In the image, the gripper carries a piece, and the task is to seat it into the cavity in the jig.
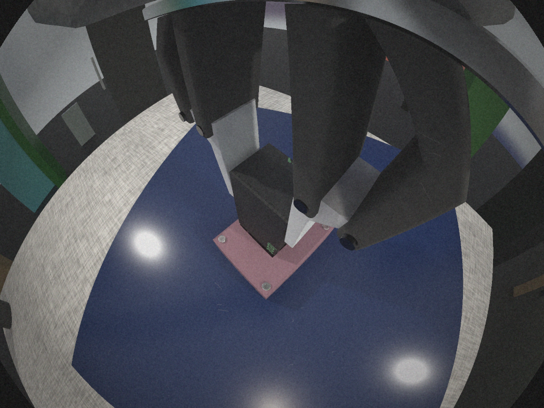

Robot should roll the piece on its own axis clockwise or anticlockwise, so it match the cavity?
clockwise

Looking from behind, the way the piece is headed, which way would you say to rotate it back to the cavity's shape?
Clockwise.

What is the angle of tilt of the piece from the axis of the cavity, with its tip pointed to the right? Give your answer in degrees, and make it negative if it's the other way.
-2

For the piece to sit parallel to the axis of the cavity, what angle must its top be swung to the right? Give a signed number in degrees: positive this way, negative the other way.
-2

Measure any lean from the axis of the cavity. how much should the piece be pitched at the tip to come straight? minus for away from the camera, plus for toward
+3°

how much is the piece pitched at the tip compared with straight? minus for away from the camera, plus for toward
-3°

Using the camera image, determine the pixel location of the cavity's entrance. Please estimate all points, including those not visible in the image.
(268, 229)

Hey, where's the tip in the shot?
(268, 226)

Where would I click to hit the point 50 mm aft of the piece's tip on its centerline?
(275, 190)

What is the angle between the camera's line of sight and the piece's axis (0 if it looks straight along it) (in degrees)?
20°

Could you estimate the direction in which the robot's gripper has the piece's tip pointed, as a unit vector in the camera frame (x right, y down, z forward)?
[-0.08, 0.45, 0.89]

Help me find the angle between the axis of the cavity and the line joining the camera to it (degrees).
23°

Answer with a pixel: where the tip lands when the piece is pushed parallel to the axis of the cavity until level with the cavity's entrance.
(268, 229)

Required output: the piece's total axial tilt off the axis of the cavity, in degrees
4°
